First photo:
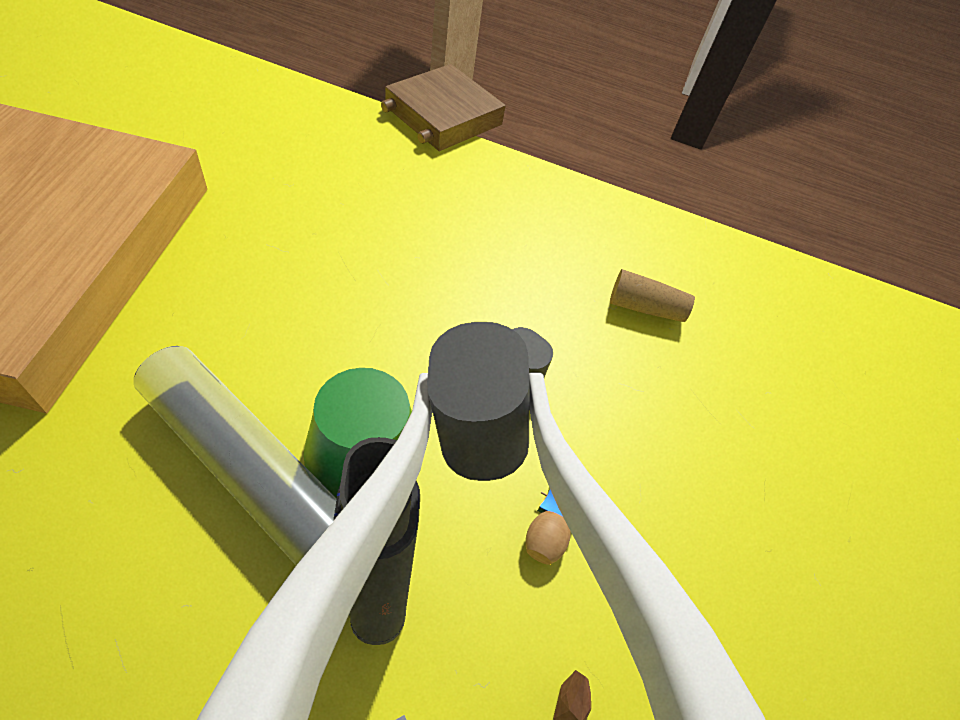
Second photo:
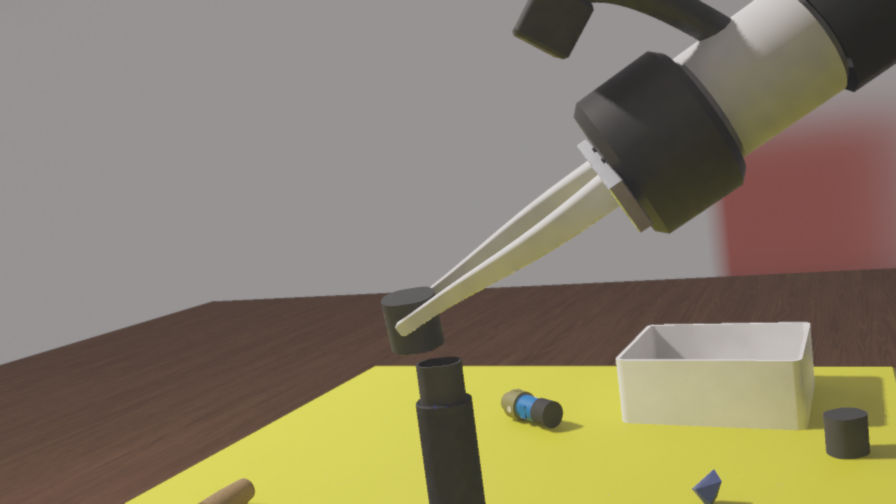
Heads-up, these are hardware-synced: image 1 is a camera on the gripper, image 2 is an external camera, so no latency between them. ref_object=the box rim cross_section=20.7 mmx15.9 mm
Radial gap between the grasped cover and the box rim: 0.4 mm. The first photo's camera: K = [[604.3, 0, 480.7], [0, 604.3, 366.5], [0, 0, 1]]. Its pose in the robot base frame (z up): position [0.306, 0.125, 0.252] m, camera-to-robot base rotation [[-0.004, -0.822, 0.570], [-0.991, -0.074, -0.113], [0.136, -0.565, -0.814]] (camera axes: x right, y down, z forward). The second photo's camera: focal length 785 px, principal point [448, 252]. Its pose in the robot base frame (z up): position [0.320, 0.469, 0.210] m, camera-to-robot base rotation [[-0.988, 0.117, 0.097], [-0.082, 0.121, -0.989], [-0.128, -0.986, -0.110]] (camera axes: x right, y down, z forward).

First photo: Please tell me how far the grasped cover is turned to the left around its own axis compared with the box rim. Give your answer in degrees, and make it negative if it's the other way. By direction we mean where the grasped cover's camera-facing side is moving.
0

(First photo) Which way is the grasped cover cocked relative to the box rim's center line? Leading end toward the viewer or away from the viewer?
toward

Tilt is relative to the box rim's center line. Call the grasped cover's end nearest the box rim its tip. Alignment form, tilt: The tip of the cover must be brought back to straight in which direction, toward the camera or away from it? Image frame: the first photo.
The tip must be brought back 2° away from the camera.

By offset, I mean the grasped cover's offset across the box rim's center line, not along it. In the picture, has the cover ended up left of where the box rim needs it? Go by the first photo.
No

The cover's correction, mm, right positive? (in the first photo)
-22.8 mm

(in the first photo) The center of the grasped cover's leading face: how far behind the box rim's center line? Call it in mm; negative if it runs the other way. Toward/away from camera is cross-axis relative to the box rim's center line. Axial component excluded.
+13.9
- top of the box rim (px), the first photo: [377, 478]
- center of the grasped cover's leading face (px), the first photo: [485, 432]
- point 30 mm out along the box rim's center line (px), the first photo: [377, 410]
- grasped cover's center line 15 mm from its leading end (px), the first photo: [481, 396]
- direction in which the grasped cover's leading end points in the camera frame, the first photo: [0.06, 0.61, 0.79]
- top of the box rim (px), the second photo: [438, 362]
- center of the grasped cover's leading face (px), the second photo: [418, 344]
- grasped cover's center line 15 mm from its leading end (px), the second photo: [412, 316]
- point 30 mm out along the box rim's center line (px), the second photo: [429, 295]
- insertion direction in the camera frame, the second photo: [0.13, 0.99, 0.11]
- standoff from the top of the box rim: 3.2 mm
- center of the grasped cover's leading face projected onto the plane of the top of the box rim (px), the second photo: [419, 351]
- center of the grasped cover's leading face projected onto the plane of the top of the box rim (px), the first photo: [483, 439]

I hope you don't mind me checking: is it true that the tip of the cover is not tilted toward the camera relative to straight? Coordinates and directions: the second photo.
Yes

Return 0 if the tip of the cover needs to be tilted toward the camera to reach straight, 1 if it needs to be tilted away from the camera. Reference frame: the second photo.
0

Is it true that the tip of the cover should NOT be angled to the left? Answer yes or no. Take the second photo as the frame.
no

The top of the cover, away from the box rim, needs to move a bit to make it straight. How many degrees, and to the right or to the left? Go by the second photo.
4° to the right
